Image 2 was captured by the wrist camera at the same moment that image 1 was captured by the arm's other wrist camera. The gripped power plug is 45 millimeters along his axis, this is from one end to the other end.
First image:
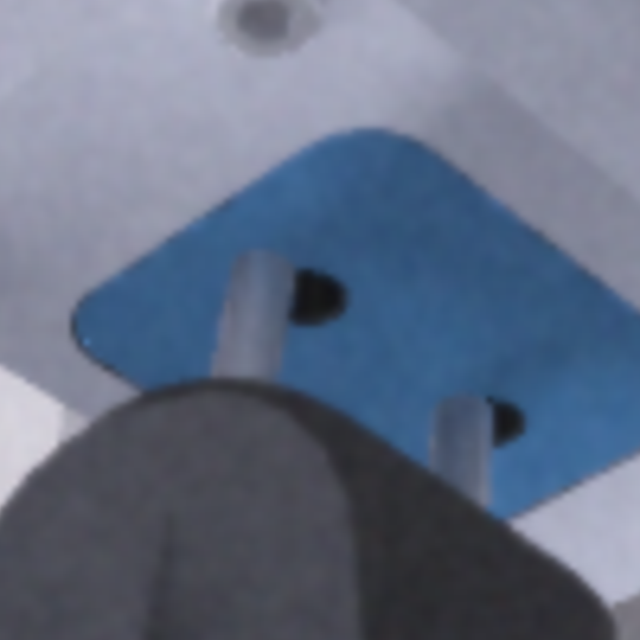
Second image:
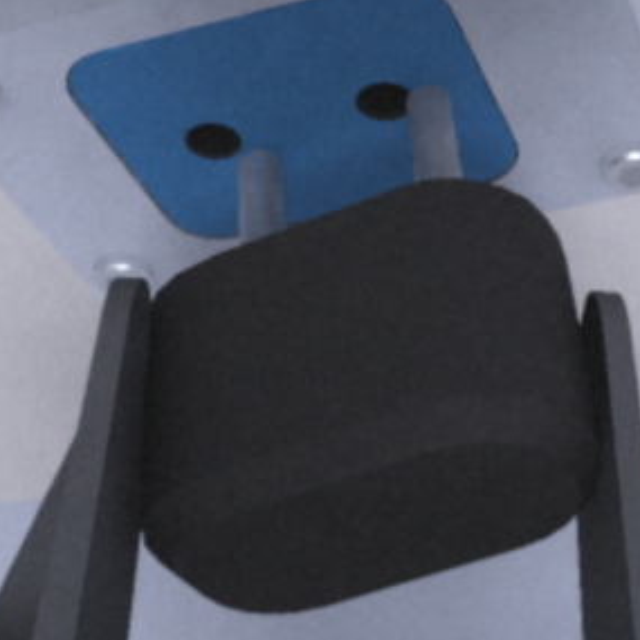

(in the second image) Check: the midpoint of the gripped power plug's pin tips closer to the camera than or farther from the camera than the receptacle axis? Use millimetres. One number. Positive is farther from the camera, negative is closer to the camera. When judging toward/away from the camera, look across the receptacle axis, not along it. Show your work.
The second image: leading end at (342, 129), receptacle at (297, 122)
The first image: leading end at (366, 341), receptacle at (399, 362)
Let g be the gap along the axis, d the offset away from the second image's camera, and s the offset to the right in the second image
s ≈ 4.6 mm
In the second image it looks 0.4 mm out along the axis: 0.76 g + 0.65 d - 0.01 s = 0.4
In the first image it looks -2.3 mm across the axis (right is positive): 0.95 d - 0.31 s = -2.3
Solving: g = 1.4 mm, d = -0.9 mm
Answer: -0.9
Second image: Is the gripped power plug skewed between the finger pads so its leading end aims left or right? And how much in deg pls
Left, 6 degrees
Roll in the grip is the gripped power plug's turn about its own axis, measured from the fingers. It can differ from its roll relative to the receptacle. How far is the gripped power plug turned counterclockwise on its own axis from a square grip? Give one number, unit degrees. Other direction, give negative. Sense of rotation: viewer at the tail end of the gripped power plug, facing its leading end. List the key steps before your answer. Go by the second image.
Across its leading end, its midline runs from (241, 167) to (446, 89)
Square in the fingers, that would run from (227, 133) to (455, 124)
So it's rolled about 27° counterclockwise
Answer: 27
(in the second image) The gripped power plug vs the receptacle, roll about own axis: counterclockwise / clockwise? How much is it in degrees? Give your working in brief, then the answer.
Across its leading end, its midline runs from (241, 167) to (446, 89)
Matched to the receptacle, that would run from (237, 162) to (449, 95)
So it's rolled about 4° counterclockwise
Answer: Counterclockwise, 4 degrees
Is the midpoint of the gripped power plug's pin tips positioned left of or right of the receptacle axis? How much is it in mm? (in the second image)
Right, 4.6 mm
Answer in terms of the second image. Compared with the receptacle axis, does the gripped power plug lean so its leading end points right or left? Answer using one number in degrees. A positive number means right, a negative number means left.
-6
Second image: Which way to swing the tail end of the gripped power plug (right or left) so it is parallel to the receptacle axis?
Left
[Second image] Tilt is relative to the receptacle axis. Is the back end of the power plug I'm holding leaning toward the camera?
Yes.
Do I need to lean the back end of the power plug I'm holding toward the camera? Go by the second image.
No.
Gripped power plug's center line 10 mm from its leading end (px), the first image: (353, 447)
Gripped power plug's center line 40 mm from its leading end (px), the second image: (371, 476)
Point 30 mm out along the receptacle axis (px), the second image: (278, 375)
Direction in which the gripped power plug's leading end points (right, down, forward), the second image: [-0.10, -0.72, 0.68]
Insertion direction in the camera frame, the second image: [0.01, -0.76, 0.66]
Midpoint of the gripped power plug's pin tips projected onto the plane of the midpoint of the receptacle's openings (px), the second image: (342, 118)
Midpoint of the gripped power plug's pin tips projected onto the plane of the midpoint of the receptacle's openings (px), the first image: (366, 326)
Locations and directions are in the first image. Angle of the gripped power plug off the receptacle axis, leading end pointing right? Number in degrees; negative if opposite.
4
